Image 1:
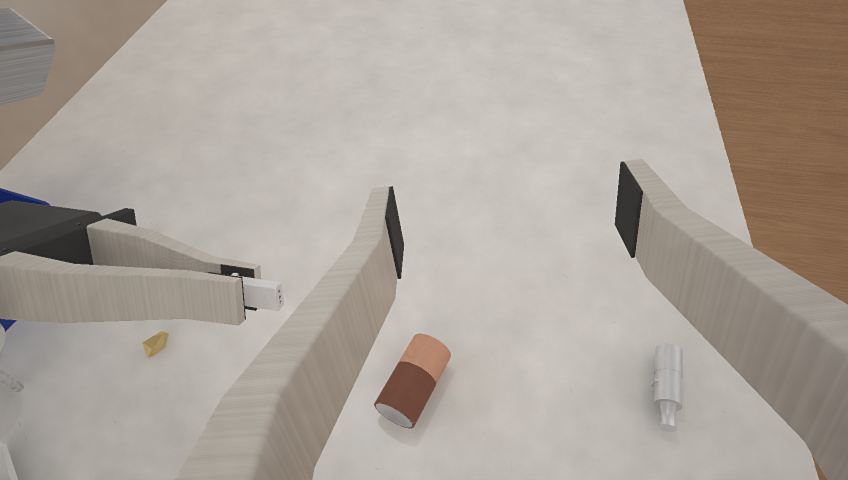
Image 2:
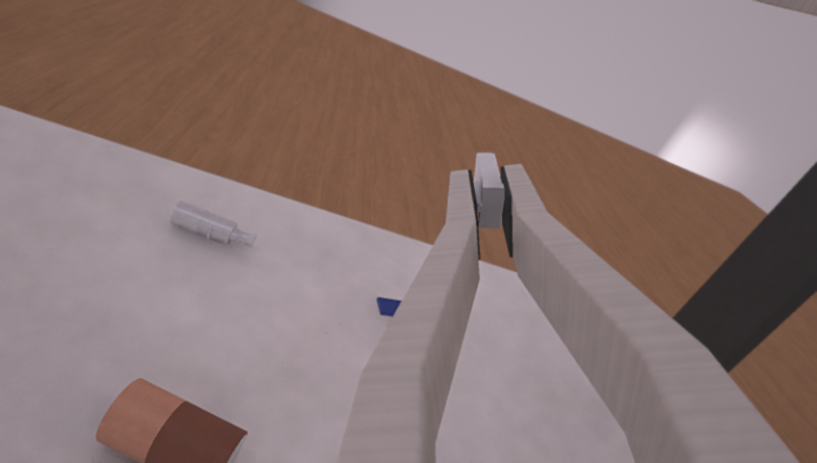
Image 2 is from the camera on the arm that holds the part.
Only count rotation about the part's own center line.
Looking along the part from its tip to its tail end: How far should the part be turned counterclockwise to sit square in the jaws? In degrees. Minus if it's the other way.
-9
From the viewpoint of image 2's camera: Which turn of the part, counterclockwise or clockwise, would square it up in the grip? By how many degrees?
9° counterclockwise
